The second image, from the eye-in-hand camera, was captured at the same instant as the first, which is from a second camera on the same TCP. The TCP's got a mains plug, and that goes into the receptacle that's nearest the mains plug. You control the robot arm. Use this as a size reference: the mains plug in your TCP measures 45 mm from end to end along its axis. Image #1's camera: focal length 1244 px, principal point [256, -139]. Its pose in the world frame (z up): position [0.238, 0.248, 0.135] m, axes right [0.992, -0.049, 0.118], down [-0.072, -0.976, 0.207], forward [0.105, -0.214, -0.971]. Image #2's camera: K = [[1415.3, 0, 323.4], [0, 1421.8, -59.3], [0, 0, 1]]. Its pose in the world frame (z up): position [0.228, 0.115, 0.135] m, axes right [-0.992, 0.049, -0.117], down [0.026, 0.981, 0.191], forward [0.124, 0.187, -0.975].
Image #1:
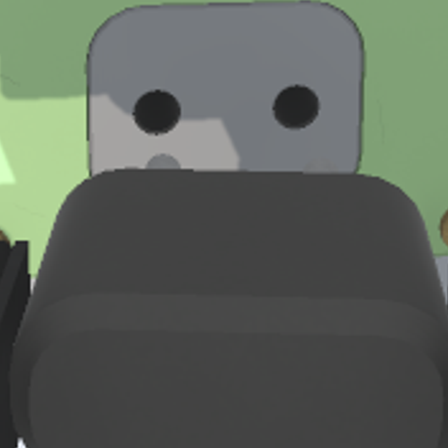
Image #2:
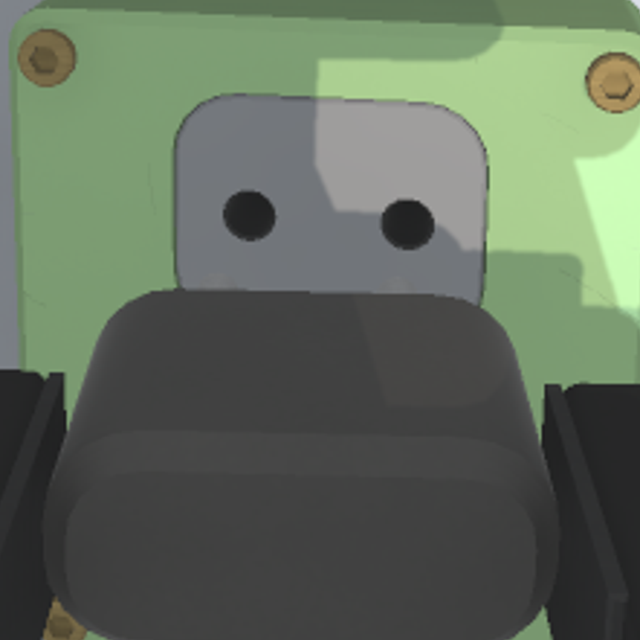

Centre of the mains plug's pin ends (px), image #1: [242, 170]
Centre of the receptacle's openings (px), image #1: [227, 109]
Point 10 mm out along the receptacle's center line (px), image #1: [234, 141]
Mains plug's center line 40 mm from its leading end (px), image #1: [237, 370]
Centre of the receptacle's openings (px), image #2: [327, 220]
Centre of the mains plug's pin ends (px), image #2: [307, 291]
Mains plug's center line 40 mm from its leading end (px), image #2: [301, 518]
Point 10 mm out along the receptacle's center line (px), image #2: [317, 254]
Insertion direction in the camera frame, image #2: [0.12, -0.19, 0.97]
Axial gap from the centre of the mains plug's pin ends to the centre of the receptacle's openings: 19.1 mm
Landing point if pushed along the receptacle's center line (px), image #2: [327, 222]
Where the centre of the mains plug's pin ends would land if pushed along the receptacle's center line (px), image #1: [227, 107]
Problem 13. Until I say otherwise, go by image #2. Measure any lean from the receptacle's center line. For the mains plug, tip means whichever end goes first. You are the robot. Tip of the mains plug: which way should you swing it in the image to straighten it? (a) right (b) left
a
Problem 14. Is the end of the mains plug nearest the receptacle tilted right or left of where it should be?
left
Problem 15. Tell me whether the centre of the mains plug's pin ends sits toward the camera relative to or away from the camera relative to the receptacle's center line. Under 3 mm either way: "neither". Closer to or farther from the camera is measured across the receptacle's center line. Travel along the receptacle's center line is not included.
neither
